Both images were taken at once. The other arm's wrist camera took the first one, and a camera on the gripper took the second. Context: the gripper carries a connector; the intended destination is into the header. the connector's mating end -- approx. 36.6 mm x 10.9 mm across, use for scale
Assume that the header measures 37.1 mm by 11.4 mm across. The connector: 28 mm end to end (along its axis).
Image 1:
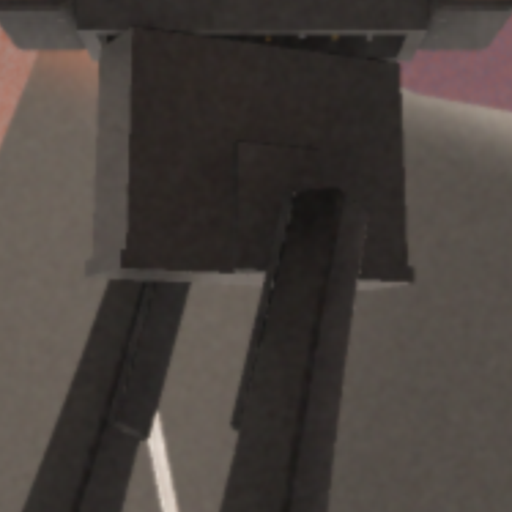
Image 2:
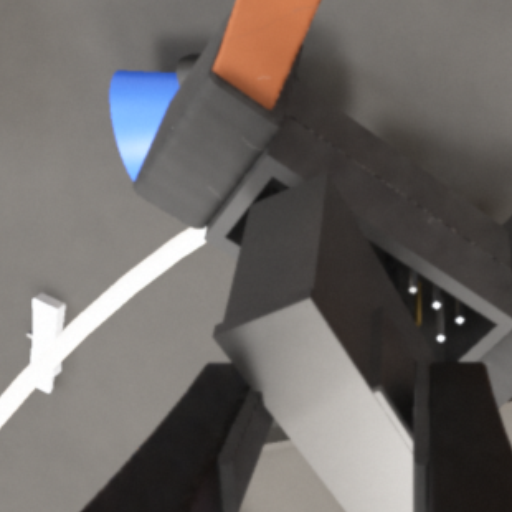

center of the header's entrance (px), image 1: (251, 46)
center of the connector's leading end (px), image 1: (253, 54)
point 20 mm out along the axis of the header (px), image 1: (251, 208)
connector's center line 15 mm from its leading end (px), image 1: (253, 173)
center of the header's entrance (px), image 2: (366, 282)
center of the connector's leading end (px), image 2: (356, 297)
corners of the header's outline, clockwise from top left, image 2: (272, 176), (497, 324), (445, 372), (224, 237)
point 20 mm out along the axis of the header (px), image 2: (358, 382)
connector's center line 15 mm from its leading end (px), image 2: (352, 368)
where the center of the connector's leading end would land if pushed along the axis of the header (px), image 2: (356, 294)
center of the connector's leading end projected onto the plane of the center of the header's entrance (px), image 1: (253, 51)
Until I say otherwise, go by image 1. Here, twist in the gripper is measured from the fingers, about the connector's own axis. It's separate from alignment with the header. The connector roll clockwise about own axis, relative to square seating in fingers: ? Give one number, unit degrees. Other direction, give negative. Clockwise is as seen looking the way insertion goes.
-24
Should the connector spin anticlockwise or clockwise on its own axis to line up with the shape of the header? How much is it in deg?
27° anticlockwise
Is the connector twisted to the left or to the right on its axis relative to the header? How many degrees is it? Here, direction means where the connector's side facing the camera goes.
27° right
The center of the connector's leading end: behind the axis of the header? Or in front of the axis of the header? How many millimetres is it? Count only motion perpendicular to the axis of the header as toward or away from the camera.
2.4 mm behind
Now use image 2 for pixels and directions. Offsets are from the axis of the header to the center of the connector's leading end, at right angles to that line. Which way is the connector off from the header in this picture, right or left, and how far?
Left, 1.2 mm
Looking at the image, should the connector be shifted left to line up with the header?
No
